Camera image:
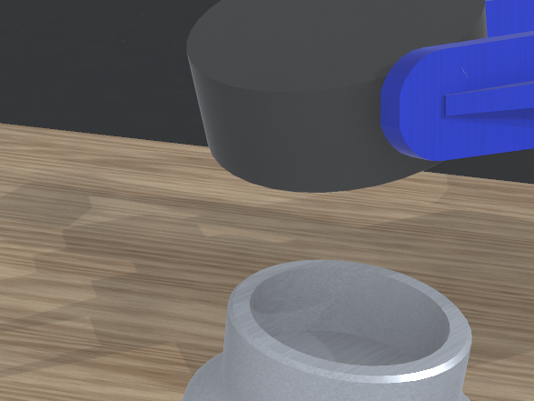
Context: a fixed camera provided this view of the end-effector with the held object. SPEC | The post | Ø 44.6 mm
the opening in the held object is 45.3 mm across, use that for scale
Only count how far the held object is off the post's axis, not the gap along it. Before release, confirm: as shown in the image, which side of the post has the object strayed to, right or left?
Left
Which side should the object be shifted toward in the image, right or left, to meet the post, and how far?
Right, 5.4 mm
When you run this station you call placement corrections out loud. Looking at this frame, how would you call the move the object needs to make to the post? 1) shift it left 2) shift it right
2
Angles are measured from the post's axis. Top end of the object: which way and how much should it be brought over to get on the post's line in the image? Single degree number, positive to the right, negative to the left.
14°
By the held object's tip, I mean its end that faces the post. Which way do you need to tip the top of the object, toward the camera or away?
away
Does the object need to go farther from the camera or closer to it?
Closer to the camera, by 2.9 mm.
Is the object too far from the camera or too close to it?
Too far from the camera, by 2.9 mm.
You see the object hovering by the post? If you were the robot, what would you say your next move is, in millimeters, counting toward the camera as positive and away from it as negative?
+2.9 mm
